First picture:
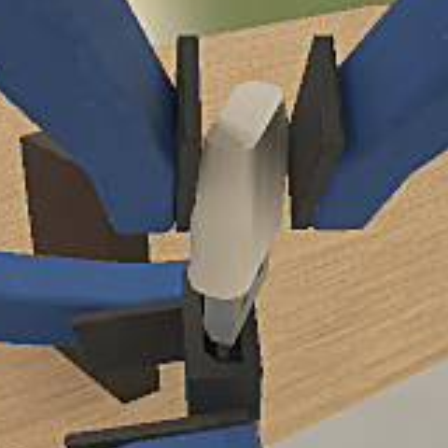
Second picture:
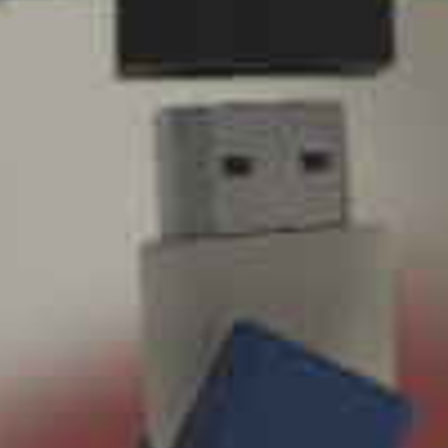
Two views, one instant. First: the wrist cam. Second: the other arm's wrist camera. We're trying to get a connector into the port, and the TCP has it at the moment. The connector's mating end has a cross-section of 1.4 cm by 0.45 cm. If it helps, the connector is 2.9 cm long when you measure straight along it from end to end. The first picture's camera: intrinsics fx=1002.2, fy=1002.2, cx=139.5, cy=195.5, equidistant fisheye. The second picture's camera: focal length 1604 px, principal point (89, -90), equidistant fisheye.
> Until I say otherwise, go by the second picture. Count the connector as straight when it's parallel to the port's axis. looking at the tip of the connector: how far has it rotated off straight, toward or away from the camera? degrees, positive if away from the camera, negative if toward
-3°
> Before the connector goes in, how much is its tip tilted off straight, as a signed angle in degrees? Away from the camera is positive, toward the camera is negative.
-3°
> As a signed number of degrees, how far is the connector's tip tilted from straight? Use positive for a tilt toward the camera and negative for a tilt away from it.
+3°
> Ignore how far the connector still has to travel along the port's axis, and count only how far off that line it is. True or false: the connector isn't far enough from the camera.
False
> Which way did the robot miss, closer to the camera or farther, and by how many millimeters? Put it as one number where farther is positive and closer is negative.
+1.7 mm
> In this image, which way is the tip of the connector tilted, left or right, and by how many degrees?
Left, 3 degrees
